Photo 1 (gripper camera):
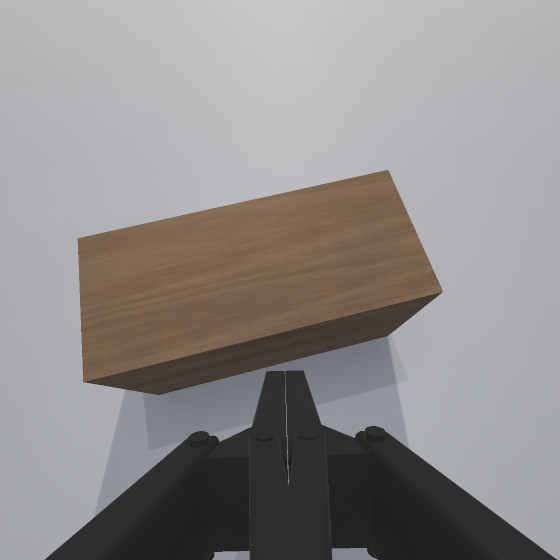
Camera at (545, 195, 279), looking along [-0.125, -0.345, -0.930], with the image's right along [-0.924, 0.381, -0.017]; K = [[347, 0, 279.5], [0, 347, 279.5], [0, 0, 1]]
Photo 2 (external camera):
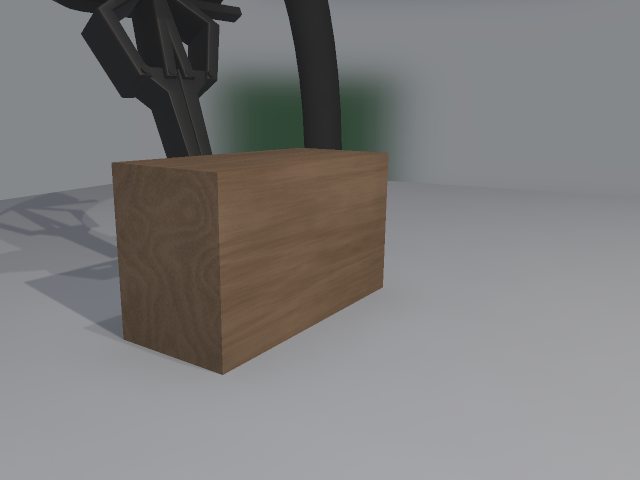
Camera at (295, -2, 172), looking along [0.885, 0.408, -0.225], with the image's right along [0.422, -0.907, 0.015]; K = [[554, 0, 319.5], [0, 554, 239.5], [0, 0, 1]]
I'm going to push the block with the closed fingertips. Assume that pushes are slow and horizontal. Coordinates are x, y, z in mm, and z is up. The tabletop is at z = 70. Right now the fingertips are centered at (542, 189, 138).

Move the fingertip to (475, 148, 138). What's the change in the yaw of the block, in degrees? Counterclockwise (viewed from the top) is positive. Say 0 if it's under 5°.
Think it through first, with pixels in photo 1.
The push goes from (285, 398) to (389, 247).
In photo 1, it goes mostly up.
The center of mass is at (259, 295). Projected to the push's height, it's at (255, 274).
The push's line passes right of the center of mass.
Pushing up, right of the center of mass, turns it counterclockwise.
Answer: 24
